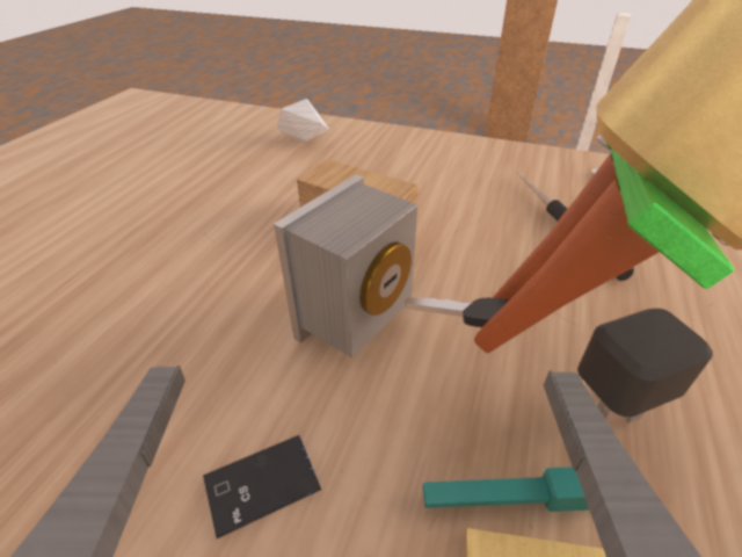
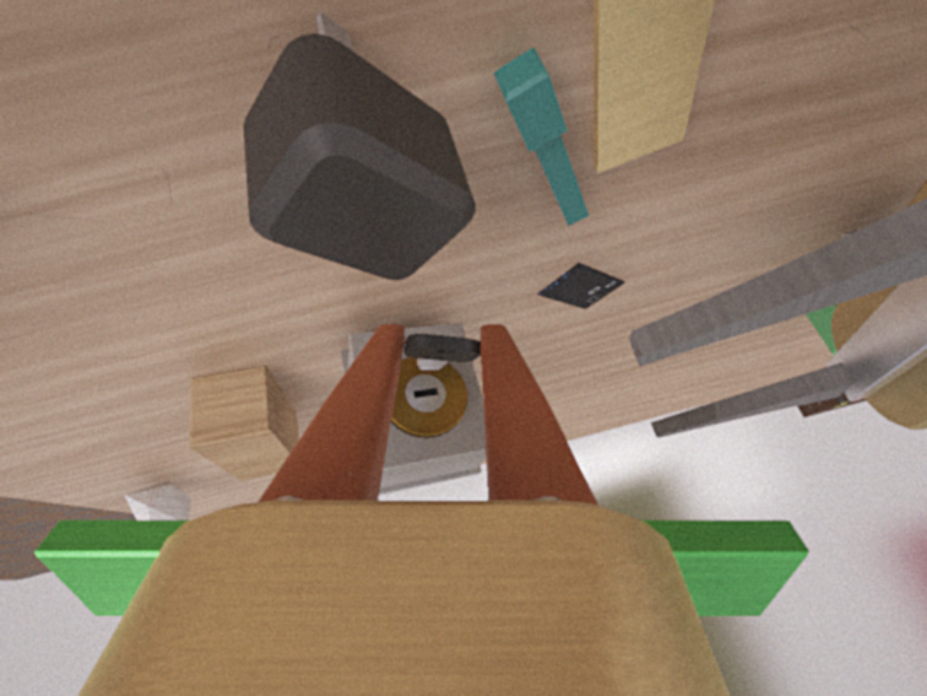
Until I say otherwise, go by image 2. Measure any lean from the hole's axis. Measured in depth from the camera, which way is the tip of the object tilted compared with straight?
Away from the camera

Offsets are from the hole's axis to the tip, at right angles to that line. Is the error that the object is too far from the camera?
Yes

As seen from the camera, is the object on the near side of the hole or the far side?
far

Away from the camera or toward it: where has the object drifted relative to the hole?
Away from it

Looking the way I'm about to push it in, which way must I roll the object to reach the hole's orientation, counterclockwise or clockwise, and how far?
Counterclockwise, 14°.

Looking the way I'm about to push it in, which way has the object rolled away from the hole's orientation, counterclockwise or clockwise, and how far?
Clockwise, 14°.

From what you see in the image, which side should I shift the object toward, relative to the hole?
The right

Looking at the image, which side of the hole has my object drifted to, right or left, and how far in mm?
Left, 3.5 mm

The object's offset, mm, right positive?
-3.5 mm
